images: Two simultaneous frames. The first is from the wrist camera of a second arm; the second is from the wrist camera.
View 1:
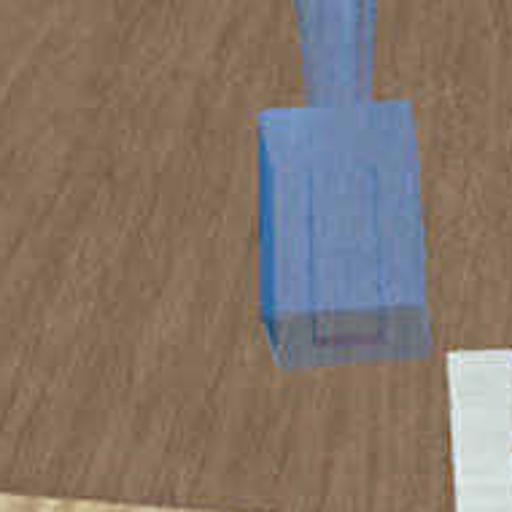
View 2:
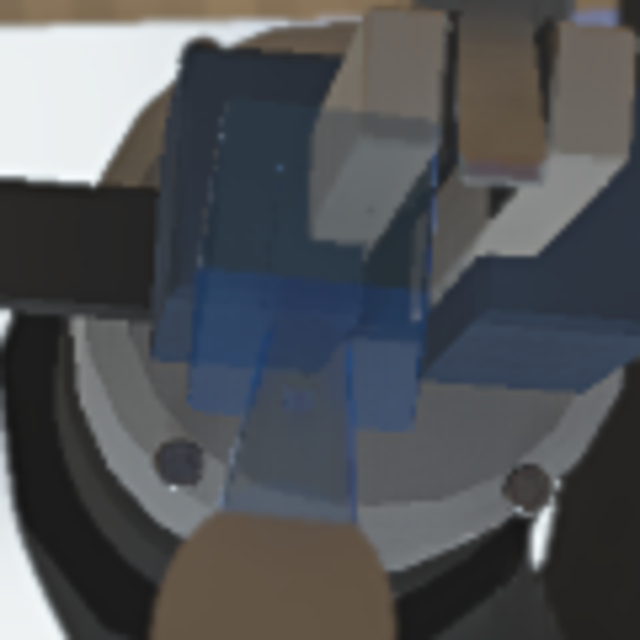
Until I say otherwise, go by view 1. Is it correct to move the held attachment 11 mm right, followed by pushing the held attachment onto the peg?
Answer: Not yet. Tilt the held attachment's rear end 15° away from the camera, pivoting on its leading end. Turn it 3° counterclockwise, as seen from its rear end. Then make that move, and slide it straight on.
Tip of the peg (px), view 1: [480, 354]
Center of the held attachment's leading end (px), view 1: [348, 340]
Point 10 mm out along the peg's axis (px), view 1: [473, 266]
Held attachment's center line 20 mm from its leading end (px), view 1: [340, 130]
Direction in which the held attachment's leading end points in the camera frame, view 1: [0.07, 0.93, -0.36]
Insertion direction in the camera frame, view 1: [0.06, 0.80, -0.60]
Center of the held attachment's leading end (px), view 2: [326, 175]
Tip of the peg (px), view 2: [502, 171]
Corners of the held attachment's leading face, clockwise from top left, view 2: [225, 94], [440, 117], [424, 254], [216, 232]
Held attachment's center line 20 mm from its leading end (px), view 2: [305, 360]
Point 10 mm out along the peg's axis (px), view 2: [505, 216]
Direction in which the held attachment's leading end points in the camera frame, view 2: [0.05, -0.66, 0.75]
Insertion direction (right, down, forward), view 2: [0.02, -0.44, 0.90]
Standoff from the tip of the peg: 2 mm
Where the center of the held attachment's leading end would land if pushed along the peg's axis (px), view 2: [327, 168]
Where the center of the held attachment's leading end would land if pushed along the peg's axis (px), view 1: [348, 356]
